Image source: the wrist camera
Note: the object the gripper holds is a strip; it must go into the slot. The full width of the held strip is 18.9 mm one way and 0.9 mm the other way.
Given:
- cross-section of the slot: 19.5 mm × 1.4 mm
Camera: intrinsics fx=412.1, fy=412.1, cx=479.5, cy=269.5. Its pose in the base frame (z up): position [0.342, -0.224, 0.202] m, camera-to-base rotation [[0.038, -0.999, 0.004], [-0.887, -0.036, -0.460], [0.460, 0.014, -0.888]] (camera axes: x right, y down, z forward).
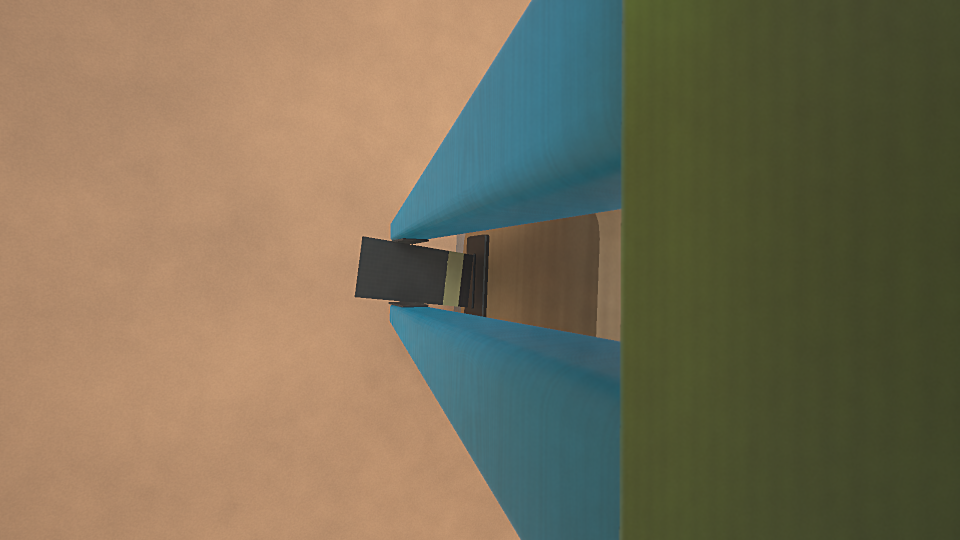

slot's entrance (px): (473, 281)
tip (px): (470, 281)
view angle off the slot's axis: 63°
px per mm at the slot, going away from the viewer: 1.2
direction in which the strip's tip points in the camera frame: [0.84, 0.13, 0.53]
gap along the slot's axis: 1.5 mm
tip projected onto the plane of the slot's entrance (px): (473, 281)
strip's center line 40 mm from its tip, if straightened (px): (355, 278)
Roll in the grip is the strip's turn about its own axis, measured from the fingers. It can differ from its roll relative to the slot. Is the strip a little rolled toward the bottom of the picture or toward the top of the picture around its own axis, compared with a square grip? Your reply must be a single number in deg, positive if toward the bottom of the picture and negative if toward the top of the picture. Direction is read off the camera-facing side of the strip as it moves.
0
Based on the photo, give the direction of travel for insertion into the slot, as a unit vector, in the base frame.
[0.00, -1.00, 0.00]
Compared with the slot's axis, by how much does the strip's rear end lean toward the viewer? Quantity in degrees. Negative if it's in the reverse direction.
+5
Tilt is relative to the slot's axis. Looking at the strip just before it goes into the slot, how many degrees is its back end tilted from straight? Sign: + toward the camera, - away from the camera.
+5°
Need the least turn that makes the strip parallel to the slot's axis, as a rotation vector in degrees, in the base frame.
[-5, 0, 5]
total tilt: 7°
